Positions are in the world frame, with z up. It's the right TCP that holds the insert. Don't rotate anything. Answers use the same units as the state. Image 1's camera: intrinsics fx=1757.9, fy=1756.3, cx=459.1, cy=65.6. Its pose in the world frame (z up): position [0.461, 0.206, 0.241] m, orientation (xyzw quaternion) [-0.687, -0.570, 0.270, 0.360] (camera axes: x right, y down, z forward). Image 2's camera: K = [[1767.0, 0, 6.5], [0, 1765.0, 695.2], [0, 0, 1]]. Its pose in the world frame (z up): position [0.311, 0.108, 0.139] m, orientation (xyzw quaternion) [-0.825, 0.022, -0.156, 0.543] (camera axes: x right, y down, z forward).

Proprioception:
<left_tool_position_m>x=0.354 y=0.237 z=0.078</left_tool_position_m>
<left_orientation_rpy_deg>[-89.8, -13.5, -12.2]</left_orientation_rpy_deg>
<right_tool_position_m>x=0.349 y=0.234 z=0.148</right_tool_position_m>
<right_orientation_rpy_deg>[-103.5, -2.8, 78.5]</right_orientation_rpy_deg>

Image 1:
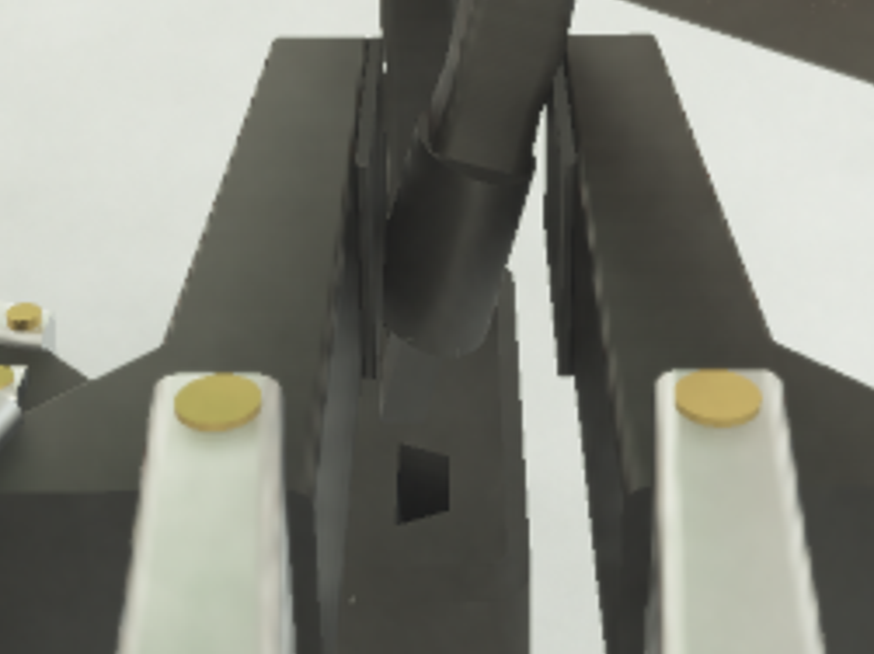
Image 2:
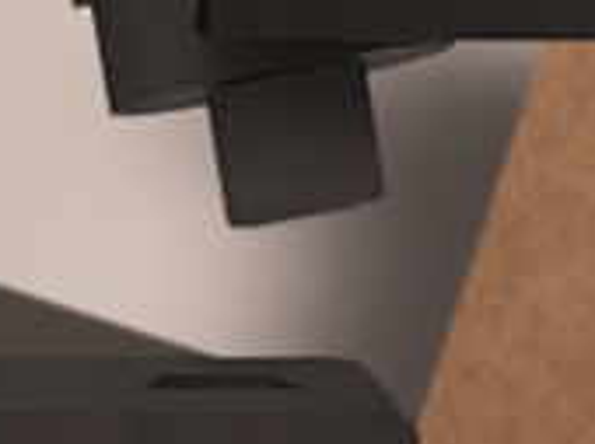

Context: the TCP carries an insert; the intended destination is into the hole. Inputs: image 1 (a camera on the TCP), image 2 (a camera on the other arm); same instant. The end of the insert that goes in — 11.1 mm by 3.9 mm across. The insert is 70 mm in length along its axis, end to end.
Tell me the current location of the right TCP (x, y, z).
x=0.349 y=0.234 z=0.148

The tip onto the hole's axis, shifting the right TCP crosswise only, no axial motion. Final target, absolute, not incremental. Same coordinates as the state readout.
x=0.345 y=0.237 z=0.147

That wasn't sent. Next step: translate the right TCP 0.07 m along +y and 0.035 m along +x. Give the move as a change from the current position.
x=0.035 y=0.070 z=0.000
